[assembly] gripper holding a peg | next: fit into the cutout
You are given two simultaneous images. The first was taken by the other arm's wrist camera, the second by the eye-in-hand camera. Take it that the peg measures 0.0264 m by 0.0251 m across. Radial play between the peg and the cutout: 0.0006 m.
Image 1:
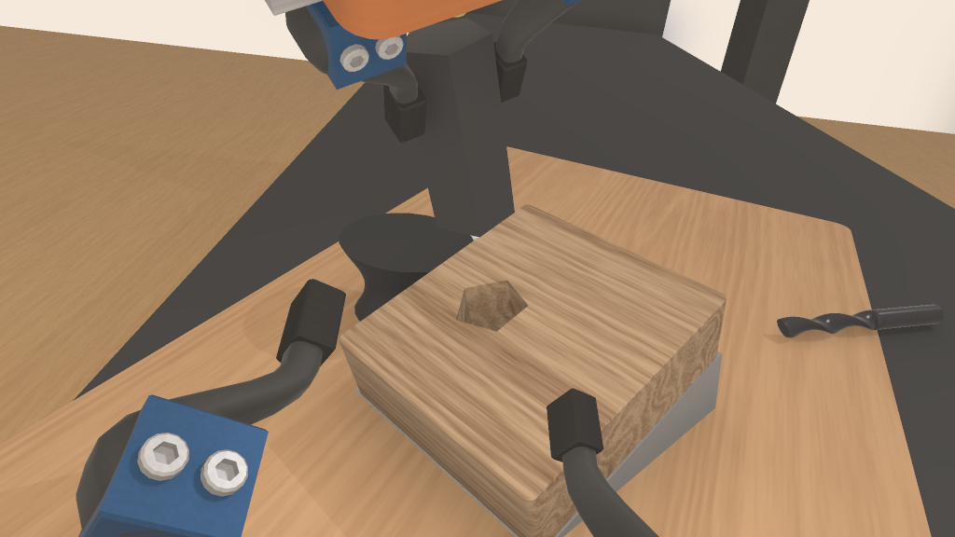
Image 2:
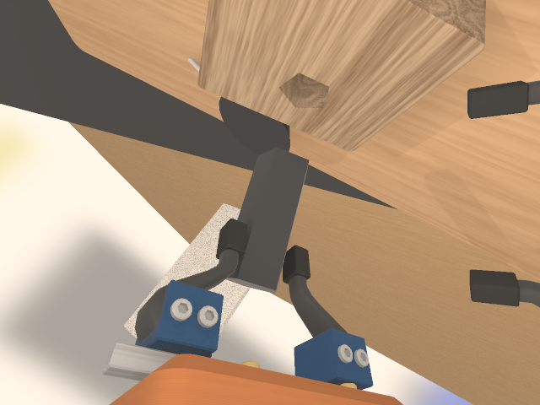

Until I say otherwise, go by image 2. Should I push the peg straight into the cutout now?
Yes. It's lined up and straight, so guide it straight in.
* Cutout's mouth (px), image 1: [490, 304]
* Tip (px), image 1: [474, 212]
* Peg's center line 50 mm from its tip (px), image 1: [449, 72]
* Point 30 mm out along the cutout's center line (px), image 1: [480, 243]
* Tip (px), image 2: [285, 162]
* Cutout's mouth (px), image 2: [305, 93]
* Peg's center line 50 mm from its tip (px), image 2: [256, 261]
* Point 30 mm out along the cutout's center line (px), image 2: [291, 139]
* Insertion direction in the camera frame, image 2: [0.25, -0.90, 0.36]
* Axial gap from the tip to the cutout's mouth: 43.5 mm
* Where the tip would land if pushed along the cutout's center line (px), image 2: [304, 93]
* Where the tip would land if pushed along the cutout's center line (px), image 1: [489, 304]
